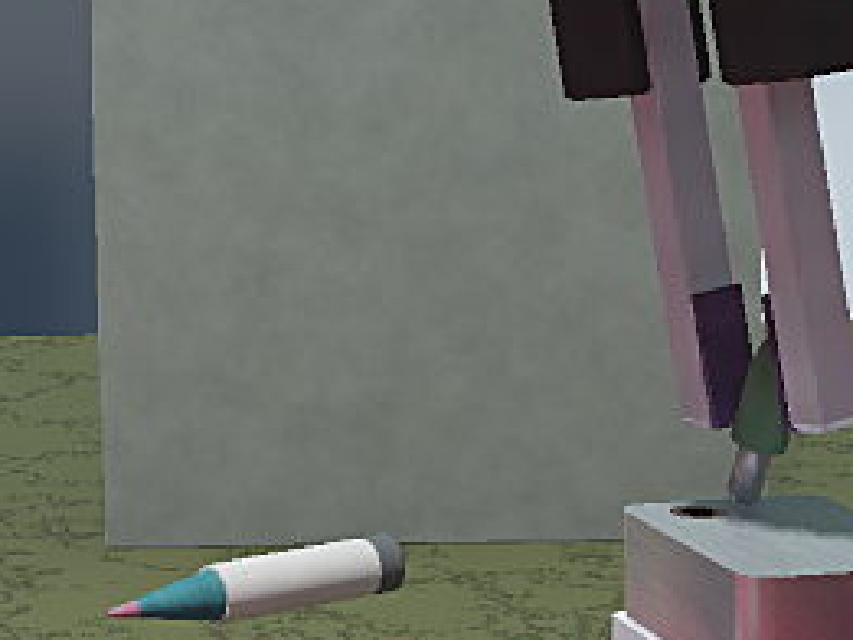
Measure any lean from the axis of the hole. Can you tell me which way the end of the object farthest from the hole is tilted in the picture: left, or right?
Right

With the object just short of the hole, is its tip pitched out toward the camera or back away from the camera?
Back away from the camera

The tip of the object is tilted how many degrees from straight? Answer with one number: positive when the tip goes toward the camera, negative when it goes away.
-15°

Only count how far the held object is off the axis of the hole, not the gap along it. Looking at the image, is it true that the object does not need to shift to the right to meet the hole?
Yes

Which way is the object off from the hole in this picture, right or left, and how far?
Right, 7.0 mm

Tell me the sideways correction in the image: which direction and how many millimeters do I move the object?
Left, 7.0 mm

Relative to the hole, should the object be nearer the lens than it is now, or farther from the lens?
Nearer
